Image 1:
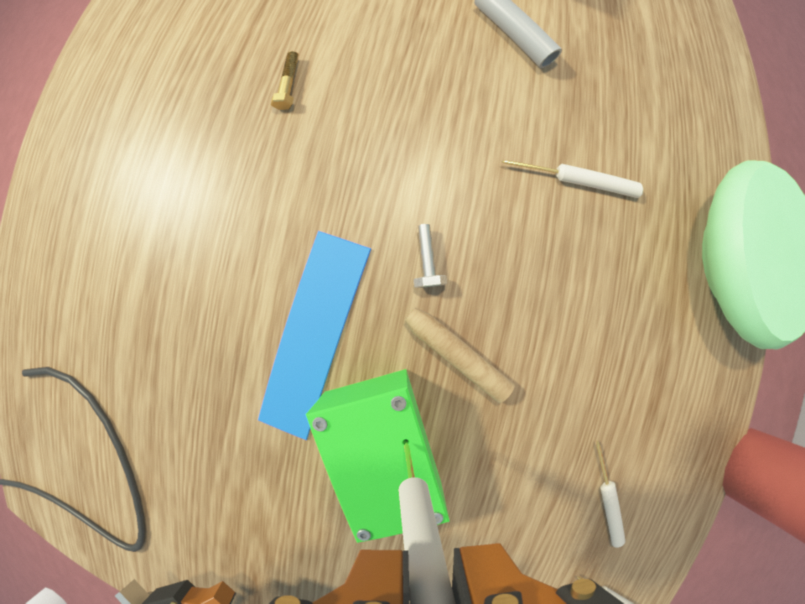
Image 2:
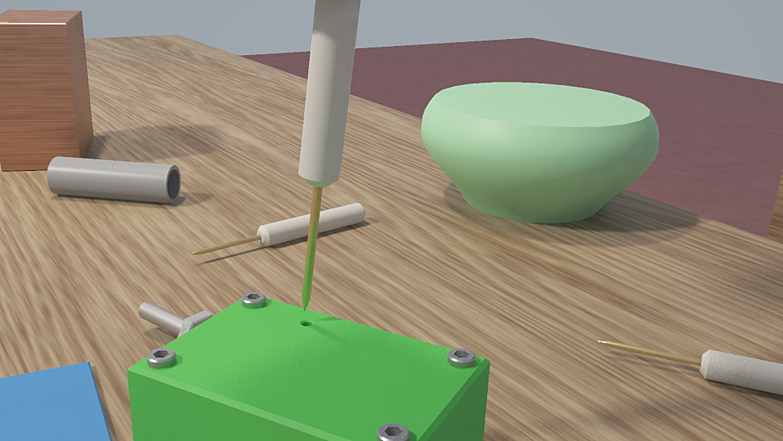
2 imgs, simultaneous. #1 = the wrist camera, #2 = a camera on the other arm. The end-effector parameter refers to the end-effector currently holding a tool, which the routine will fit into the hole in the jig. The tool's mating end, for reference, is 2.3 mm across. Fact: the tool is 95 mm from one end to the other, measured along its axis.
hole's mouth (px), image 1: (406, 442)
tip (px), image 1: (406, 442)
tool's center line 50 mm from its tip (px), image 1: (417, 511)
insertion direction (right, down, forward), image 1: [0.00, 0.00, 1.00]
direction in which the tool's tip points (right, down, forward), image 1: [-0.06, -0.08, 0.99]
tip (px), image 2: (304, 310)
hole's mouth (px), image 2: (307, 322)
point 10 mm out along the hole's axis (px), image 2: (307, 287)
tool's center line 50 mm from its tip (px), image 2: (324, 123)
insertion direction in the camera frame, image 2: [-0.04, 0.94, 0.34]
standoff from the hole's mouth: 3.1 mm
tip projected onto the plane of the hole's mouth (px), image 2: (304, 321)
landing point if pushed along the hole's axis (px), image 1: (406, 440)
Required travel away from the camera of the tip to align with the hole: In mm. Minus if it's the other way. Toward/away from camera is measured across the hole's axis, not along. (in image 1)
1.1
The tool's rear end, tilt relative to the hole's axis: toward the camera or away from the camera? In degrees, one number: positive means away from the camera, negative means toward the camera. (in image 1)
5
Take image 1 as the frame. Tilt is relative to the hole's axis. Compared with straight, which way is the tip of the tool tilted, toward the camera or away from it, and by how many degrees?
Toward the camera, 5°
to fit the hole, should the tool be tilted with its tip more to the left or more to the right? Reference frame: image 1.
right
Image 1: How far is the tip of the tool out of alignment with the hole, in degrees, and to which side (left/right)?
3 degrees, left
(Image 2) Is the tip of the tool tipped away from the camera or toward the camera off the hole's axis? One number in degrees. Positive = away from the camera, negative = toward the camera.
1
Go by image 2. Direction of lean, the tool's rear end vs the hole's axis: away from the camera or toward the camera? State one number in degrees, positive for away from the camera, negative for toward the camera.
-1
